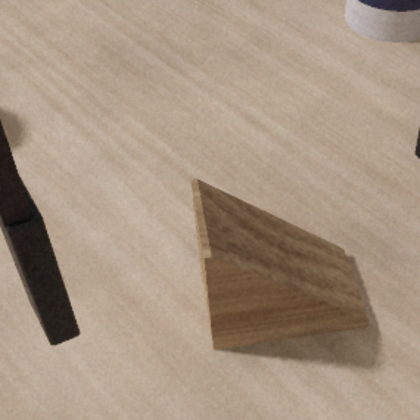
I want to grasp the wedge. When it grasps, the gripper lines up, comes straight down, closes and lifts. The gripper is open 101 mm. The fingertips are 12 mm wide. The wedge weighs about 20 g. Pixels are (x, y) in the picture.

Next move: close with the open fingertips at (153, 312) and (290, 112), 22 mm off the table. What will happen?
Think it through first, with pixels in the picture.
Way in: clear.
The fingers overlap it by 17 mm from their tips.
They meet a corner or a slope.
That's too steep for friction to hold.
Answer: It slips out as the fingers close.
